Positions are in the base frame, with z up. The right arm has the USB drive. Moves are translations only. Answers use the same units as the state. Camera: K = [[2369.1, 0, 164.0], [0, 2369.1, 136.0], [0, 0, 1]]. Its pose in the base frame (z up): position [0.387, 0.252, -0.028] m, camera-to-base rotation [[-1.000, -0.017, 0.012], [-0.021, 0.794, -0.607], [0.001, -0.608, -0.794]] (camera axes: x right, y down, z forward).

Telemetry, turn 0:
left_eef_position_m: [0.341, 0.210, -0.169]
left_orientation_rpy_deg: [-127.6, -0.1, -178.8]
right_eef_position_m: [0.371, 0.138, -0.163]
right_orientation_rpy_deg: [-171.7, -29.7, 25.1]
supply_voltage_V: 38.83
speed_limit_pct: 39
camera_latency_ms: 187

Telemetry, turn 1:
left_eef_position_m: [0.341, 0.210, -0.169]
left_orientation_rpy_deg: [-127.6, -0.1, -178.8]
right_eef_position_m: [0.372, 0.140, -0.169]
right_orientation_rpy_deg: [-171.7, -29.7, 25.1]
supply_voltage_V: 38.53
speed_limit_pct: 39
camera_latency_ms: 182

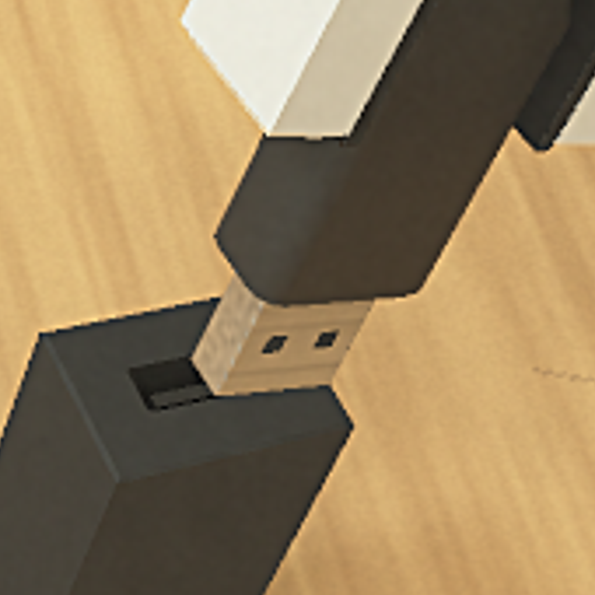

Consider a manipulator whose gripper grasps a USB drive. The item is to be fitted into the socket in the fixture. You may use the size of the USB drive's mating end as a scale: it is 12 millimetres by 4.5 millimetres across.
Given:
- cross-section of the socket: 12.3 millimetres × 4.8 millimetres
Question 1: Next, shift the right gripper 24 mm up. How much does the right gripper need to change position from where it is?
[0.000, 0.000, 0.024]
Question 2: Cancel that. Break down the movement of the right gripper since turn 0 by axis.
[0.001, 0.002, -0.006]
